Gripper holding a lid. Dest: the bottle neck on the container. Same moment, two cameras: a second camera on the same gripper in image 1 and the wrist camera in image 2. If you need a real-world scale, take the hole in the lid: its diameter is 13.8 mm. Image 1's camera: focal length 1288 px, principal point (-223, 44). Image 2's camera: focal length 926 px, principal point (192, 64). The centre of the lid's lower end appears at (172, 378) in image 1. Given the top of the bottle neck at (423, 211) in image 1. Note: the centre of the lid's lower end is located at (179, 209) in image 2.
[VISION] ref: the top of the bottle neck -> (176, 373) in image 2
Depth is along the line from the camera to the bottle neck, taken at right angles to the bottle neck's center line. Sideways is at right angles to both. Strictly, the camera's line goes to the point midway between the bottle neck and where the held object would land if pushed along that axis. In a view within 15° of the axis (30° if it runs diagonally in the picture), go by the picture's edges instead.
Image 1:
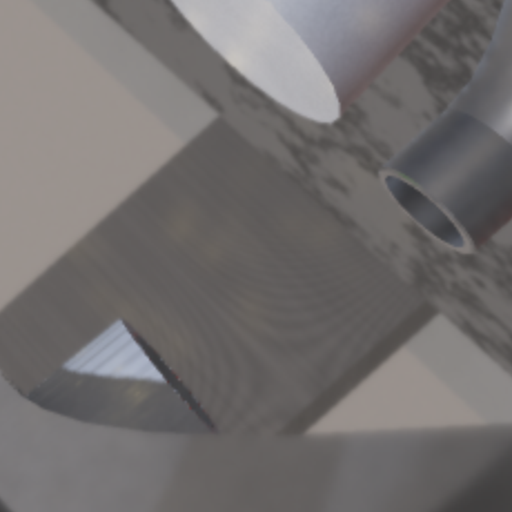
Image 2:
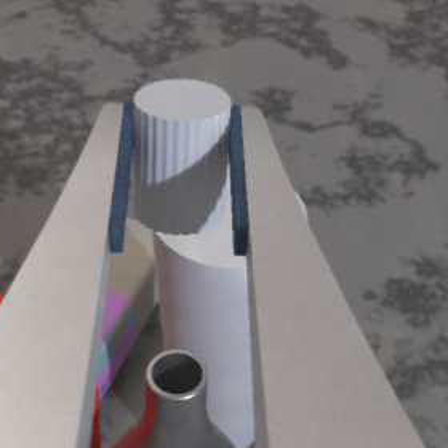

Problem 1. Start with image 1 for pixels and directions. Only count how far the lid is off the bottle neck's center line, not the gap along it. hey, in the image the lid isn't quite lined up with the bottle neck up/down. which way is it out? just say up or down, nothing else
up
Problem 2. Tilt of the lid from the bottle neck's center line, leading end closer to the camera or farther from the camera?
Closer
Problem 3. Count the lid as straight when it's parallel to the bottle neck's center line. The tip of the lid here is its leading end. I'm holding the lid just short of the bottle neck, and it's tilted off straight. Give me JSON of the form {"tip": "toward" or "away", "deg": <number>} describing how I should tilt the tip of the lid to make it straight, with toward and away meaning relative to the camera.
{"tip": "away", "deg": 7}
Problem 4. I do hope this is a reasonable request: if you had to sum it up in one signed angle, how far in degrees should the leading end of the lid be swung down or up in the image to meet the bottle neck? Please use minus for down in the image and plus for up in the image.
+3°
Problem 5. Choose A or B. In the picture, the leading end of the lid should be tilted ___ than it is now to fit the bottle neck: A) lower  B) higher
B
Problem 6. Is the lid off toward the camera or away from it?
away
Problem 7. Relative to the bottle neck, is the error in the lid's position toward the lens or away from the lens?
Away from the lens
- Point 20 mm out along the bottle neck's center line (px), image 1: (286, 333)
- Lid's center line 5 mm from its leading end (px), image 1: (139, 404)
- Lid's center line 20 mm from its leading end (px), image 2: (181, 117)
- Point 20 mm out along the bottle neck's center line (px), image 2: (179, 301)
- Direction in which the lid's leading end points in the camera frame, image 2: [-0.03, 0.92, 0.40]
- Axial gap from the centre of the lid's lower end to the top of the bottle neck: 31.8 mm
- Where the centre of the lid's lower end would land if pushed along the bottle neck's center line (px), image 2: (176, 324)
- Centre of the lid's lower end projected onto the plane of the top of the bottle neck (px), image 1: (372, 200)
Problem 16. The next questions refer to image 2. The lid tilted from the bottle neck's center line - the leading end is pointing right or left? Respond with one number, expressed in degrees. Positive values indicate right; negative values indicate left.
0
